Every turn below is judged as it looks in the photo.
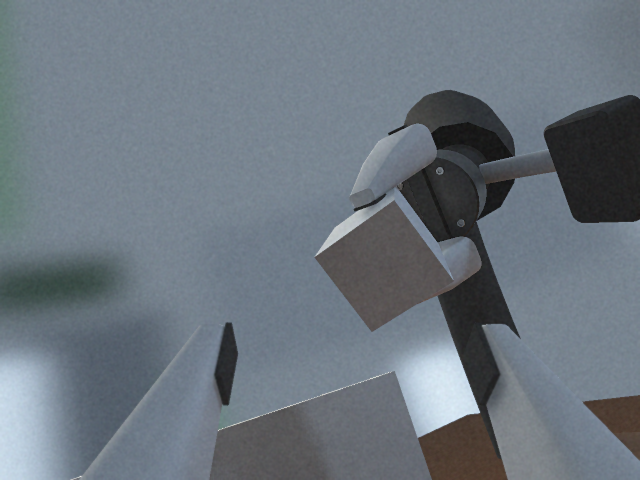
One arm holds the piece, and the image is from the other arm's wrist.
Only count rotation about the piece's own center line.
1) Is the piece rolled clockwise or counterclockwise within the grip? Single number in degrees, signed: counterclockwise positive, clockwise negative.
+13
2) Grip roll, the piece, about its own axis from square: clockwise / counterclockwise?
counterclockwise
